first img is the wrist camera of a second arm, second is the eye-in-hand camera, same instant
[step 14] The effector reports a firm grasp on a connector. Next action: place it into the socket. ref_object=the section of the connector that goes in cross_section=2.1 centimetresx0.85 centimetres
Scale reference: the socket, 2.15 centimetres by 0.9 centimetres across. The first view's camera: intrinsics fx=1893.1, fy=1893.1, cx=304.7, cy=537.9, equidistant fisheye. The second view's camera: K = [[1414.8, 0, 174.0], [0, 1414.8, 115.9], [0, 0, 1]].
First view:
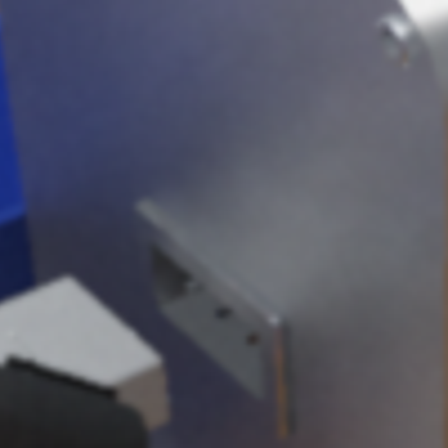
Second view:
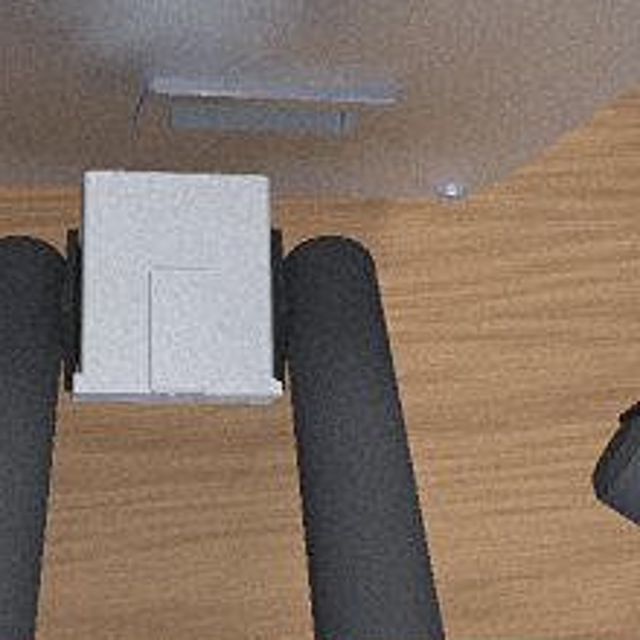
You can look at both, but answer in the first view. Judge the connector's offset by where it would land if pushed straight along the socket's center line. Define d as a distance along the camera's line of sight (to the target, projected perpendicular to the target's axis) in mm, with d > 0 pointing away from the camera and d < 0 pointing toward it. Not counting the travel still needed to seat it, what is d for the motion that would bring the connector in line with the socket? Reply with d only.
-11.2
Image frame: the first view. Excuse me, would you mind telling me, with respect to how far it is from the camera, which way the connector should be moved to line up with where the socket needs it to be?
Nearer the camera
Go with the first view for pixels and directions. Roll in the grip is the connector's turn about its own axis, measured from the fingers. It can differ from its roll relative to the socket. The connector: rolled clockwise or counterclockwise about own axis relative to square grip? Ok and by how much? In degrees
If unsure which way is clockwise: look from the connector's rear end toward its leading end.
Clockwise, 6 deg
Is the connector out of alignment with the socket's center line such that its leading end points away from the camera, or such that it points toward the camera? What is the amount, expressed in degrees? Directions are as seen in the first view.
0 deg
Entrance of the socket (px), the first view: (205, 319)
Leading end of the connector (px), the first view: (118, 347)
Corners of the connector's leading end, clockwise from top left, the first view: (68, 274), (164, 359), (171, 423), (77, 335)
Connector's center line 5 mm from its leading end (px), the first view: (79, 364)
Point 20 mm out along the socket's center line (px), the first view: (39, 391)
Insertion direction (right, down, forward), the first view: [0.82, -0.41, 0.39]
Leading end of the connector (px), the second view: (174, 181)
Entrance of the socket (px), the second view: (262, 118)
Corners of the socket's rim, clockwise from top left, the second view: (174, 102), (365, 111), (345, 134), (163, 126)
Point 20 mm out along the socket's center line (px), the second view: (266, 293)
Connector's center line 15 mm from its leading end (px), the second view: (174, 310)
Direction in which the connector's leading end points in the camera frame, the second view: [0.00, -0.95, 0.30]
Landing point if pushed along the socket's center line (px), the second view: (174, 131)
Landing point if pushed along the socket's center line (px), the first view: (165, 327)
